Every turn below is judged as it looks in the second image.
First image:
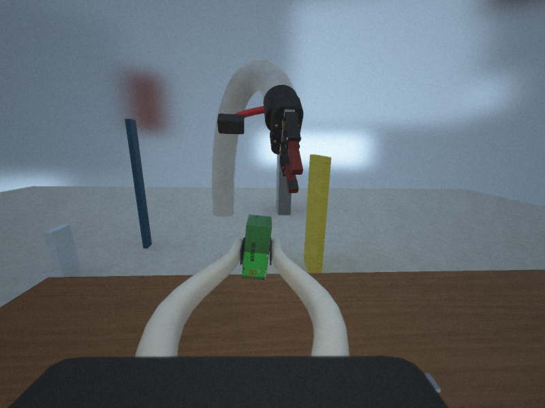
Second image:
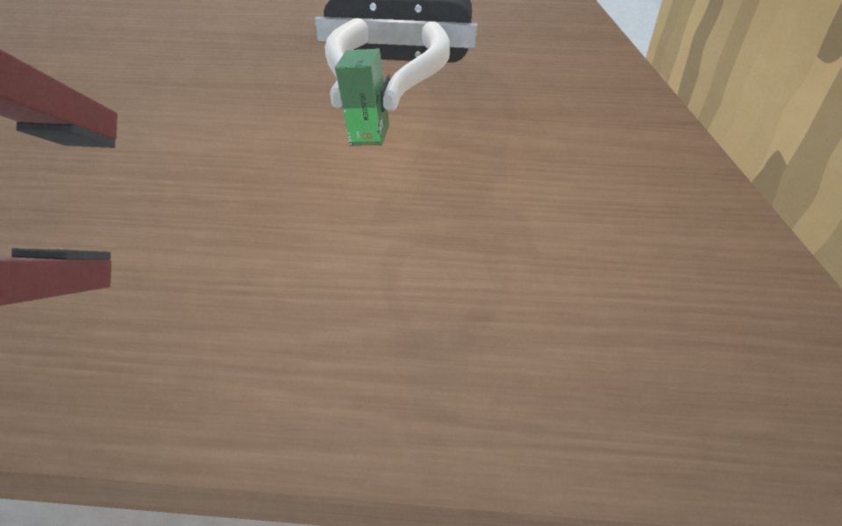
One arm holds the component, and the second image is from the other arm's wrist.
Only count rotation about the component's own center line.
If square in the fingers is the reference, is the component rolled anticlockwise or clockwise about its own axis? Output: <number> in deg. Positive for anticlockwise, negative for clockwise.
5.1
